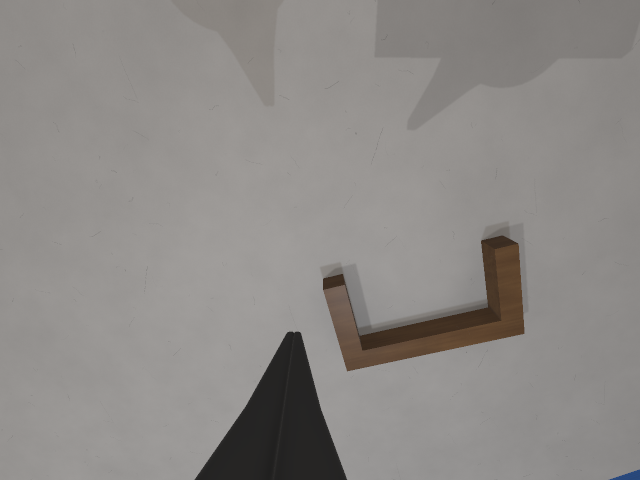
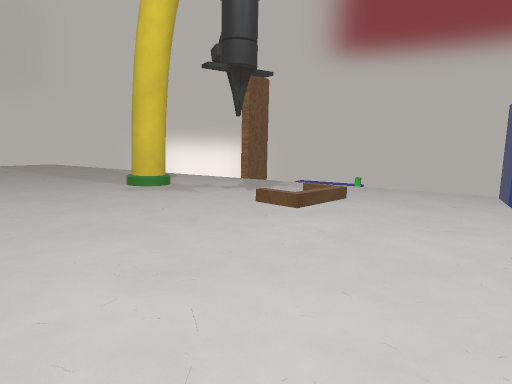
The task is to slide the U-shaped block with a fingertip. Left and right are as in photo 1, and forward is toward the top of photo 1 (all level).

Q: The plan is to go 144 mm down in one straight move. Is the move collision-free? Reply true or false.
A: false
